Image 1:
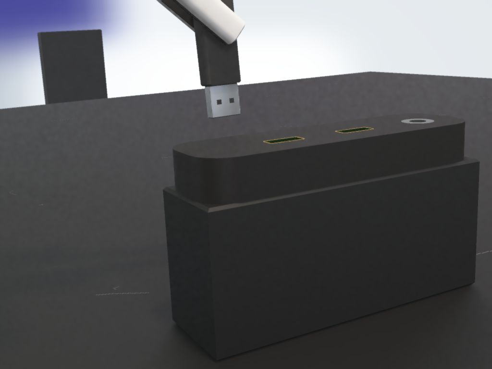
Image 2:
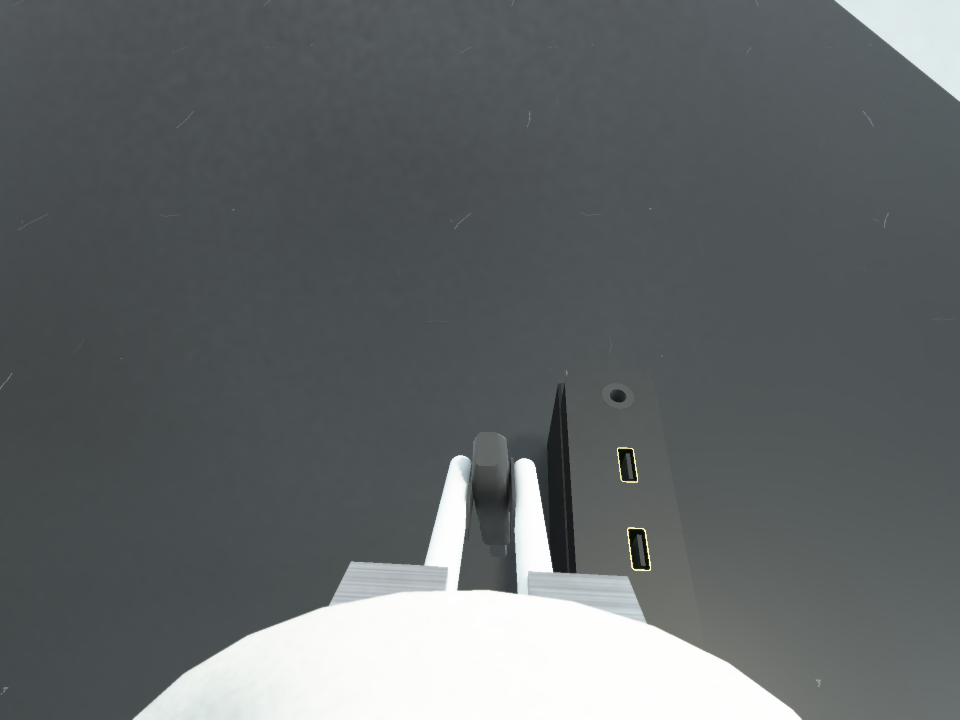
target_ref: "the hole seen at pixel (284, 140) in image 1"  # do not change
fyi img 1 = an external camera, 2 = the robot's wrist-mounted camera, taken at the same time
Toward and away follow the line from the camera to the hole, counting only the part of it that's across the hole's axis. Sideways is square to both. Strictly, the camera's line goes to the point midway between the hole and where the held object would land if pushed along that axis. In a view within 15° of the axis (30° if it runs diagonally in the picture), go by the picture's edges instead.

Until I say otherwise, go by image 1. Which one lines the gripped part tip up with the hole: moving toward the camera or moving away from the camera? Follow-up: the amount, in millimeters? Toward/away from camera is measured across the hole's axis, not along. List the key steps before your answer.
Image 1: tip at (224, 116), hole at (284, 140)
Image 2: tip at (499, 537), hole at (638, 548)
Let g be the gap along the axis, d the offset away from image 1's camera, and s the offset to the right in image 1
s ≈ -20.6 mm
In image 1 it looks 9.8 mm out along the axis: 0.98 g + 0.17 d + 0.01 s = 9.8
In image 2 it looks -35.2 mm across the axis (right is positive): -1.0 d - 0.09 s = -35.2
Solving: g = 3.8 mm, d = 37.1 mm
Answer: toward, 37.1 mm
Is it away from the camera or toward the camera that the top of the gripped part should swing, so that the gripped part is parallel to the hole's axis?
toward
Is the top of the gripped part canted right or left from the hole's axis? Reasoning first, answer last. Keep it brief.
Tip at (224, 116)
20 mm back along its center line: (218, 63)
If it were straight, that would be at (221, 62)
The difference has a component of 3.0 px left
At about 2.67 px/mm, that's 3.0 / 2.67 = 1.1 mm
Its top leans asin(1.1 / 20) = 3° that way, so its tip points right
Answer: left
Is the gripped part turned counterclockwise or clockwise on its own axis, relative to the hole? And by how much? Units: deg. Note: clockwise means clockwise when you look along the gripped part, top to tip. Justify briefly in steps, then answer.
Across its tip, its midline runs from (210, 118) to (238, 114)
Matched to the hole, that would run from (210, 118) to (238, 114)
So it's rolled about 0°
Answer: 0°
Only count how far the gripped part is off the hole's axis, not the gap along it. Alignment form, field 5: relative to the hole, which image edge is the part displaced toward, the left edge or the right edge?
Left edge
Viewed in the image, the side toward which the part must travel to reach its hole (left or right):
Right
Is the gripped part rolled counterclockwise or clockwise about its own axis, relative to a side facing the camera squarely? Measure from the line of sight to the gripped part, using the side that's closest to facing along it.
counterclockwise
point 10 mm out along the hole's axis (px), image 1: (283, 109)
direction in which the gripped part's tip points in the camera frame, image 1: [0.10, 0.98, 0.17]
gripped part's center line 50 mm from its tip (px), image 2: (488, 453)
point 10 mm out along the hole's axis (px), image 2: (646, 535)
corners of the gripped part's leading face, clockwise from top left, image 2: (492, 517), (507, 518), (506, 557), (491, 556)
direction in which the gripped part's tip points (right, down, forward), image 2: [0.08, 0.63, 0.77]
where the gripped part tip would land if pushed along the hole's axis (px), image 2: (499, 541)
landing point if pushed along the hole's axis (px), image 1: (224, 125)
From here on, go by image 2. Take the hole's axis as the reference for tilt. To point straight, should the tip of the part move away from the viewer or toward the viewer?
toward
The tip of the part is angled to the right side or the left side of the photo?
It is angled to the right side.
